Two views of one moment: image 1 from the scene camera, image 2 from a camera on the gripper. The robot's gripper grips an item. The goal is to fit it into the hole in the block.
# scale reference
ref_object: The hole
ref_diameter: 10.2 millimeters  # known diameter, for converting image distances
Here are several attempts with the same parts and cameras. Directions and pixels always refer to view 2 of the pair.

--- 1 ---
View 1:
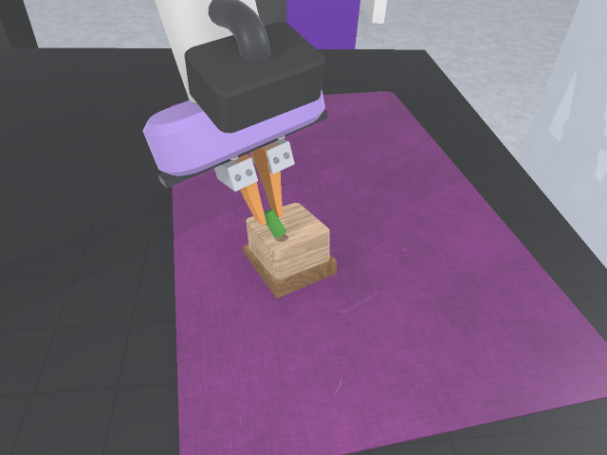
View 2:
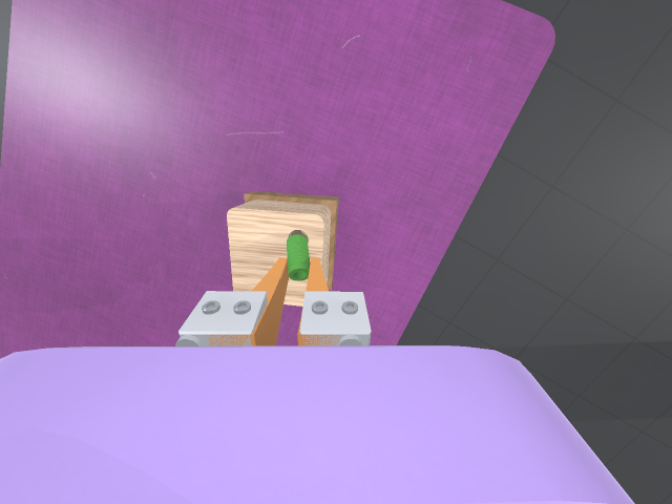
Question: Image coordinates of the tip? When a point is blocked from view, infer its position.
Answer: (297, 241)
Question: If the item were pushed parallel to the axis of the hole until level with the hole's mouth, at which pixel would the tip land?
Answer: (298, 240)

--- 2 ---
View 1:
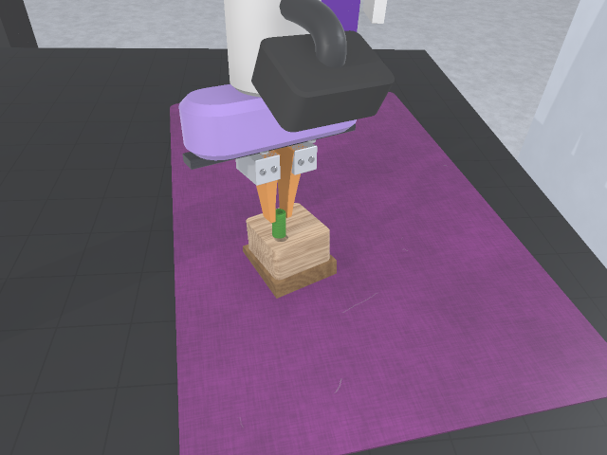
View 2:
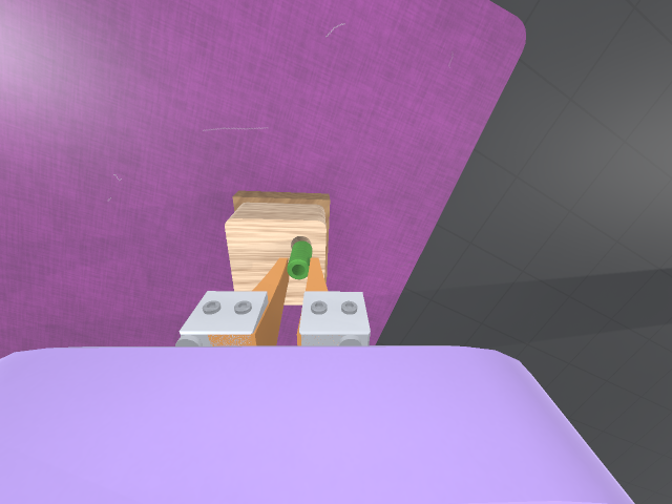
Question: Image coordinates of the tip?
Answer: (302, 250)
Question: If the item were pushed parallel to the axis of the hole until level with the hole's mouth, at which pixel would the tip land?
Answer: (302, 248)
